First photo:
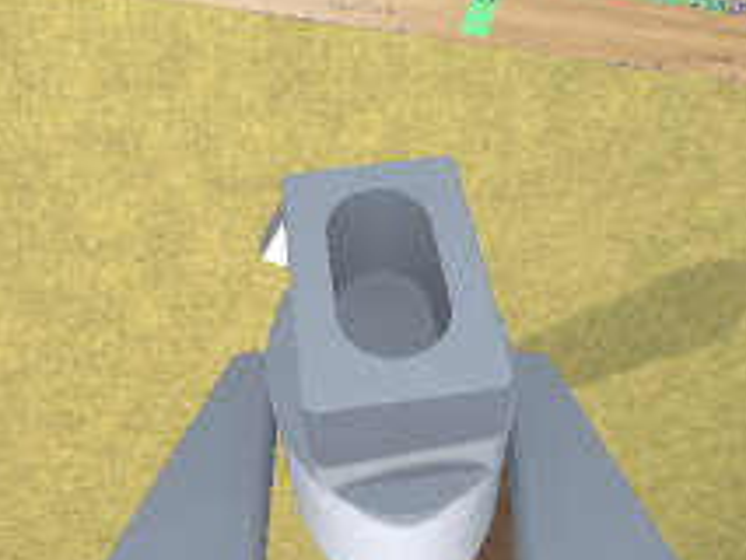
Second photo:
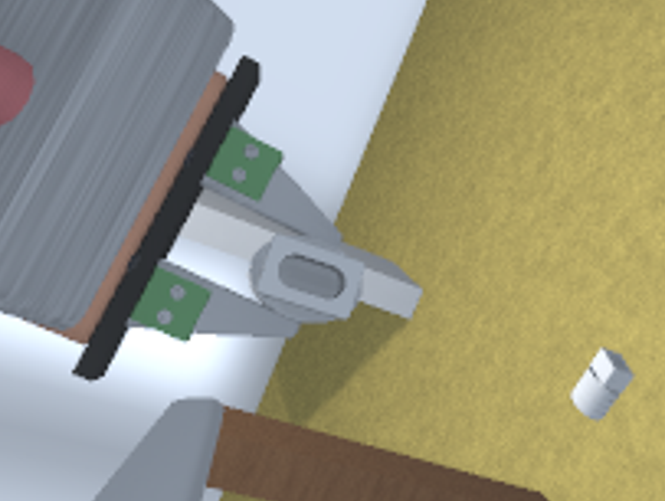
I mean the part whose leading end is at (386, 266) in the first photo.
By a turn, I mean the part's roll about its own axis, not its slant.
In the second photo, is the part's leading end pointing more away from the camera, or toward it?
Toward

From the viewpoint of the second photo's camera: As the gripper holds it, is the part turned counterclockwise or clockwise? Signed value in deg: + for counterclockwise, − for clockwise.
8

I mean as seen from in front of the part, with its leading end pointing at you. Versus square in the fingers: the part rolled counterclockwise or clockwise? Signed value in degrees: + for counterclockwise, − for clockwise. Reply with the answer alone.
8
